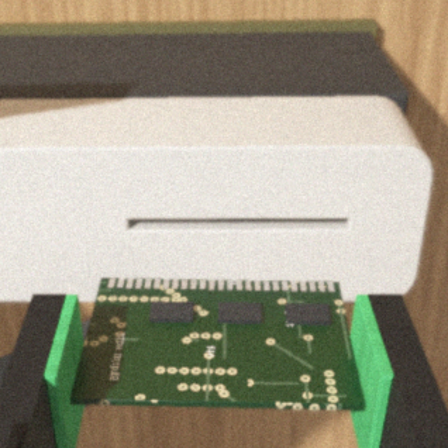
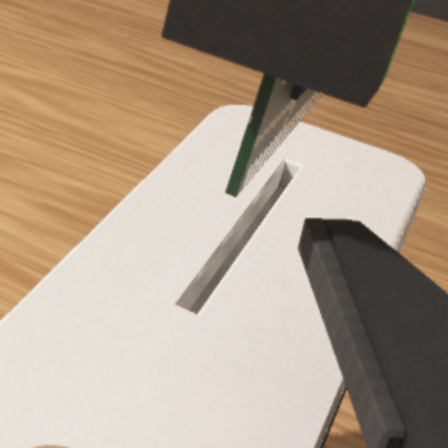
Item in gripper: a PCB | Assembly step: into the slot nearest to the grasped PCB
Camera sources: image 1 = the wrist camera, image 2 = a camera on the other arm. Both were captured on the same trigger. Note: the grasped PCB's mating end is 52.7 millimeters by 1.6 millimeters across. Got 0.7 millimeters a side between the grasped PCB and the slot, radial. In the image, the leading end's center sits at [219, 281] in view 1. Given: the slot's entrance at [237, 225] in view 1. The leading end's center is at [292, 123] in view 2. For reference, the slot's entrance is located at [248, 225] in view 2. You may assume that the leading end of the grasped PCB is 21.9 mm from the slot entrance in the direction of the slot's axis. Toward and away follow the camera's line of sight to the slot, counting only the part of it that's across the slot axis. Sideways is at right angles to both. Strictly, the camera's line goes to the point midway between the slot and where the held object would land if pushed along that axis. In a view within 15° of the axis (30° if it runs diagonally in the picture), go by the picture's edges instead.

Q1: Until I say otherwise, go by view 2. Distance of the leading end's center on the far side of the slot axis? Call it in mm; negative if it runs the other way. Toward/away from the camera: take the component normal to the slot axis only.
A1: -4.6
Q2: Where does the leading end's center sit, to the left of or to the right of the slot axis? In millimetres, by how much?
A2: 1.9 mm right
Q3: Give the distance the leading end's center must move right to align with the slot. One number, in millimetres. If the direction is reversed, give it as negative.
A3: -1.9
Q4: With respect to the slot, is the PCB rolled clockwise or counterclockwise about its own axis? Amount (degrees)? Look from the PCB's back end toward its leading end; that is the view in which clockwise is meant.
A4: 1 degree clockwise
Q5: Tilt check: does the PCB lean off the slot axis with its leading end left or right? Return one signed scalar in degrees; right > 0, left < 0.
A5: -2
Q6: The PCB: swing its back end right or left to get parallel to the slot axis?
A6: Left
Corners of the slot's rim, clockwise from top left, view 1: [127, 219], [349, 219], [348, 230], [128, 230]
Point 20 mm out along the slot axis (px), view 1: [238, 267]
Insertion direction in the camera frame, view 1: [0.03, -0.55, 0.84]
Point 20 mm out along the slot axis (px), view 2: [279, 119]
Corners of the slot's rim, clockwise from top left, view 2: [286, 159], [301, 165], [197, 312], [178, 304]
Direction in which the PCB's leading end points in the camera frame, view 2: [-0.16, 0.83, 0.53]
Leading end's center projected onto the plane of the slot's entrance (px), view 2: [255, 243]
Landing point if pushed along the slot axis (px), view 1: [220, 234]
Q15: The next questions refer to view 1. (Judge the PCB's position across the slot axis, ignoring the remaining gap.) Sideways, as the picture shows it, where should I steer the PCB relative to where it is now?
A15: Further right
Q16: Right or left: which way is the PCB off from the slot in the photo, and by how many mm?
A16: Left, 4.2 mm
